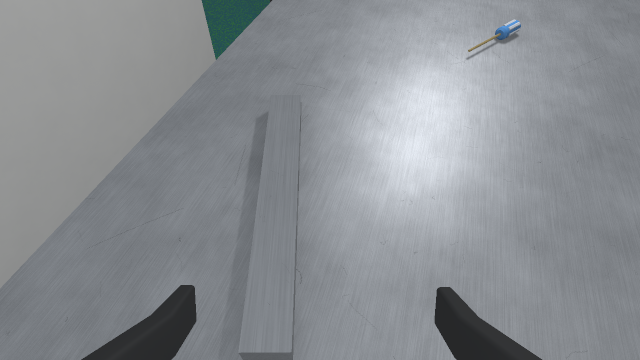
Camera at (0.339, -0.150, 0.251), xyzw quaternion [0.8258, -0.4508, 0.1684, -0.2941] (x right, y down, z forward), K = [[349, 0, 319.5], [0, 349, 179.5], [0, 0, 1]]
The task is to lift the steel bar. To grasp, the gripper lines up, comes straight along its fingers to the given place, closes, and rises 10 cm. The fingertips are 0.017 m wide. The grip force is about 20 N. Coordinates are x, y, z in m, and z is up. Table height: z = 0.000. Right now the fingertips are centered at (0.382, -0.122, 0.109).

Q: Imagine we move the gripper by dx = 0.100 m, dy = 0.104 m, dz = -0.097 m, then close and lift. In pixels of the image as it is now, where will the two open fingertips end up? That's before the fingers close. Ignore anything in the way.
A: (222, 184) and (333, 185)

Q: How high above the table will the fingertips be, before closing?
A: 0.012 m

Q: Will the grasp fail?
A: No

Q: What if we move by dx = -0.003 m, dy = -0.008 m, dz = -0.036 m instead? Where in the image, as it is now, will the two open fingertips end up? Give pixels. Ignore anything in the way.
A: (224, 346) and (430, 347)

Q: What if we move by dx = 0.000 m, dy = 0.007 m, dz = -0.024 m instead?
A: (198, 315) and (407, 316)

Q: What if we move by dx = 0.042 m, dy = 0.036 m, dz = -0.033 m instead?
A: (217, 230) and (386, 232)
